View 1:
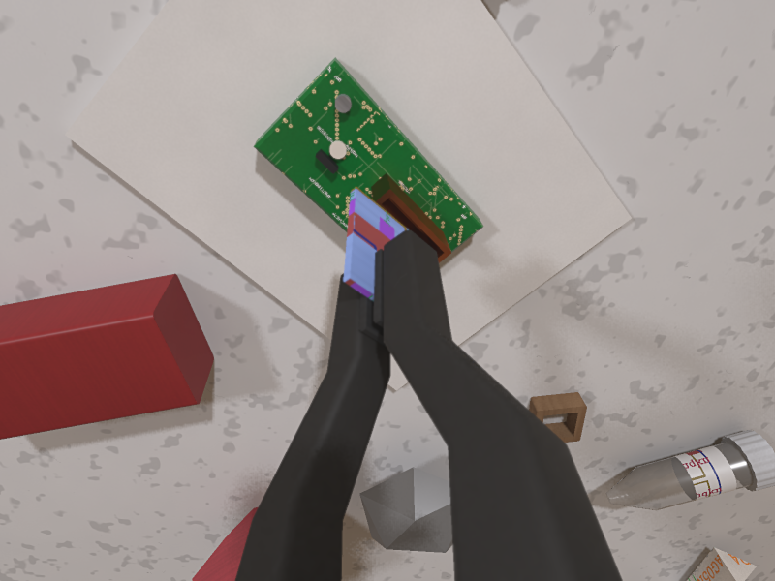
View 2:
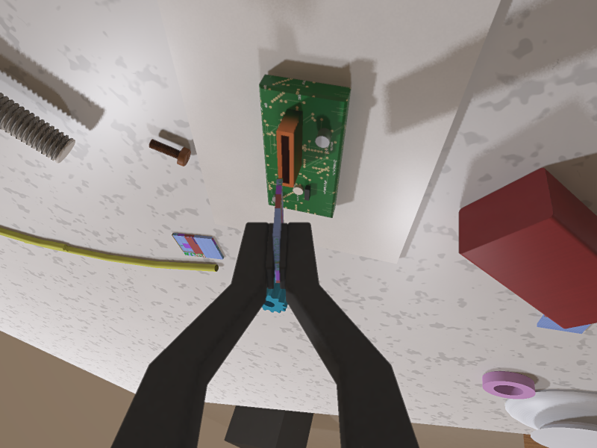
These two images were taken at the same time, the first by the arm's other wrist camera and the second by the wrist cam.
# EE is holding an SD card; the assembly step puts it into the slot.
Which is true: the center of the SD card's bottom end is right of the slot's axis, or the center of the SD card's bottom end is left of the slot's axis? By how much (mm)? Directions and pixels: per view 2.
right, 4.2 mm
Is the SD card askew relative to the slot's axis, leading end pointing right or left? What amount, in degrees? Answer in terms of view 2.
left, 11°
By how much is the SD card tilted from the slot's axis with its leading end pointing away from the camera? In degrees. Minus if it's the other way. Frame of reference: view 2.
13
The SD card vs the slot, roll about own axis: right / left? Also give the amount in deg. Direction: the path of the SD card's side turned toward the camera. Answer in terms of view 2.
left, 2°
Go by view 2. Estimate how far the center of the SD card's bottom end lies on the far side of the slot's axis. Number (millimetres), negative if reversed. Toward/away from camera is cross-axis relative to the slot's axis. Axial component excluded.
12.3
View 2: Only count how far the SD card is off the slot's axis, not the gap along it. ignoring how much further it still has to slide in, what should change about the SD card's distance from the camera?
make it closer
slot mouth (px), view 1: (414, 229)
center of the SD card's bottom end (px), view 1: (385, 214)
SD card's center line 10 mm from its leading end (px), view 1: (385, 239)
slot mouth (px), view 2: (285, 161)
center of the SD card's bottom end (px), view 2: (280, 201)
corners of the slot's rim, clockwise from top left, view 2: (280, 134), (289, 136), (289, 184), (282, 182)
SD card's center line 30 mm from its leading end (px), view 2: (277, 257)
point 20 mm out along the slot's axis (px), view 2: (270, 197)
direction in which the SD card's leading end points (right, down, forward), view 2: [0.00, -0.68, 0.73]
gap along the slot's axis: 10.1 mm
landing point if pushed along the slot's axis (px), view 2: (287, 184)
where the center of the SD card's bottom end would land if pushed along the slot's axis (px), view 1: (383, 200)
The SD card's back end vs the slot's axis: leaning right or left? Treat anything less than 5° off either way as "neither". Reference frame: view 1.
left
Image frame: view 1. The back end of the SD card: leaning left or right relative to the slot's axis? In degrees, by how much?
left, 8°
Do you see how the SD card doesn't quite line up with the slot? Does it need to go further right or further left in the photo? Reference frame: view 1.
It needs to go further right.
